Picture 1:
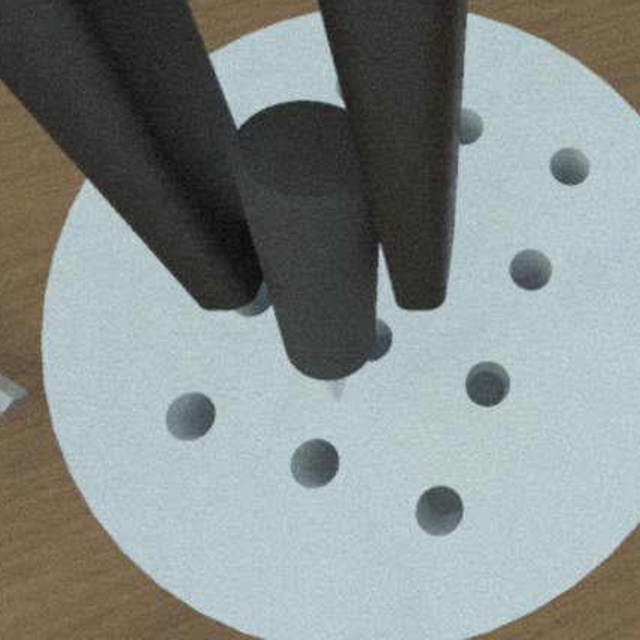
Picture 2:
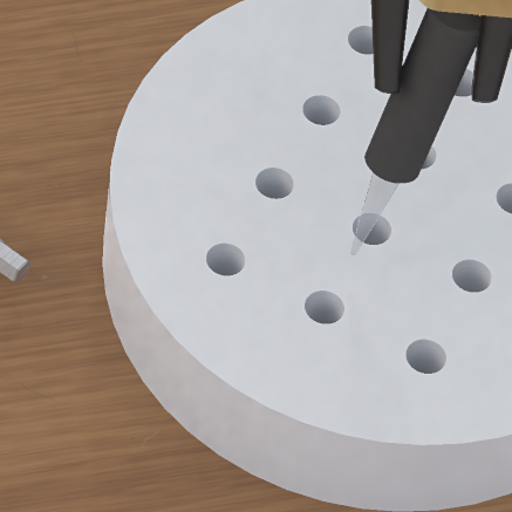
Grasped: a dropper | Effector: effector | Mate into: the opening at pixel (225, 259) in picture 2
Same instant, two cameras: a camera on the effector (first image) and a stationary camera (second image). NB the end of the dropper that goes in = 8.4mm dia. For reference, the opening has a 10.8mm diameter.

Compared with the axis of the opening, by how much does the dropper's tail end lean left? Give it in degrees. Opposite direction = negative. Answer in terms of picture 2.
-8
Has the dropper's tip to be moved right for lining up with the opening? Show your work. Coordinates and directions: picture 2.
Tip at (353, 253), opening at (225, 259)
Gap along the axis ≈ 6.8 mm
Pushed straight in, it lands at (349, 267)
Its miss has a component of 122.8 px right
Scale that way ≈ 3.7 px/mm
Offset = 122.8 / 3.7 = 33.2 mm
Answer: No
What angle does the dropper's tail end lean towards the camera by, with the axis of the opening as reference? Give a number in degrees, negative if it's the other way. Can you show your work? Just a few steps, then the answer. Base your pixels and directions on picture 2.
If it were straight, the dropper would be seen about 35° from end-on
It's seen about 52° from end-on
Its tail end leans 52 - 35 = 17° away from the camera, so its tip points towards the camera
Answer: -17
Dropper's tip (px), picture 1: (337, 397)
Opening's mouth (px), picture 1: (190, 416)
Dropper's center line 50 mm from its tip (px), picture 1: (325, 291)
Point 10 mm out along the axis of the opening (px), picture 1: (168, 416)
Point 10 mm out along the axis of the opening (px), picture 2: (229, 239)
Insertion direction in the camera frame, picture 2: [0.01, 0.58, 0.81]
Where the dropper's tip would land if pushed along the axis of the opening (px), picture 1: (344, 398)
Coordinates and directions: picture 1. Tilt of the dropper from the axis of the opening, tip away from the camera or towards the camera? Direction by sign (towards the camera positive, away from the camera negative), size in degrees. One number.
-9
